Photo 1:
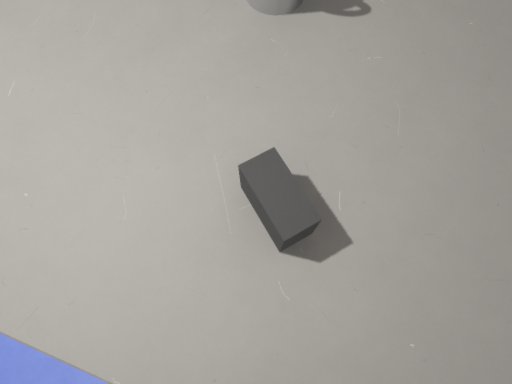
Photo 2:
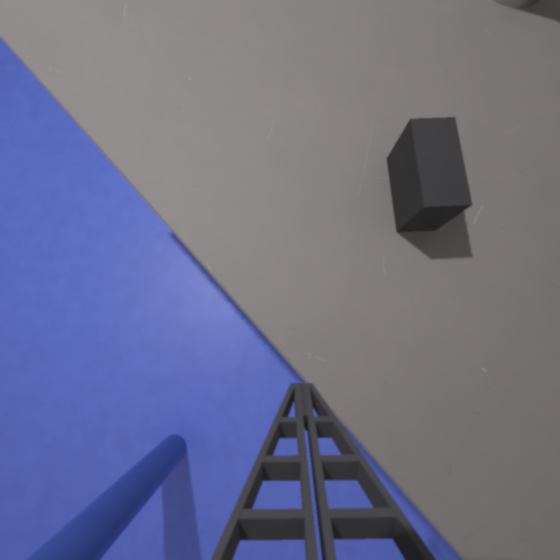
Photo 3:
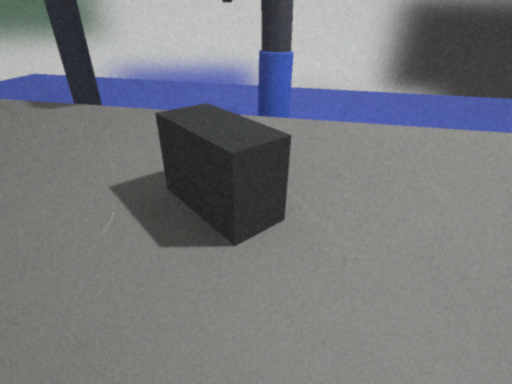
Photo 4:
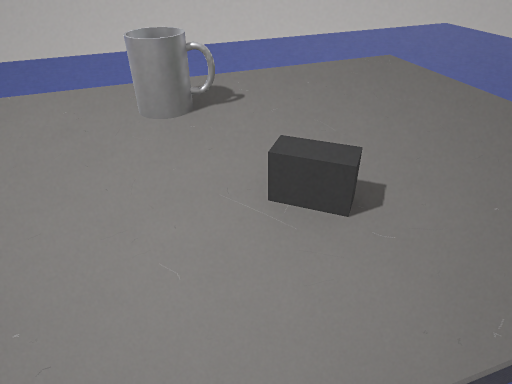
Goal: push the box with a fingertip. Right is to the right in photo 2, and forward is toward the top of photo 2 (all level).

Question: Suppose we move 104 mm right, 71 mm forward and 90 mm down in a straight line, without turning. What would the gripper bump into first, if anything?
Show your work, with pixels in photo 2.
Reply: Path of the gripper's tip: (301, 390) to (421, 277)
Height above the table: 114 mm to 24 mm
Nothing is in the way.
Answer: Nothing
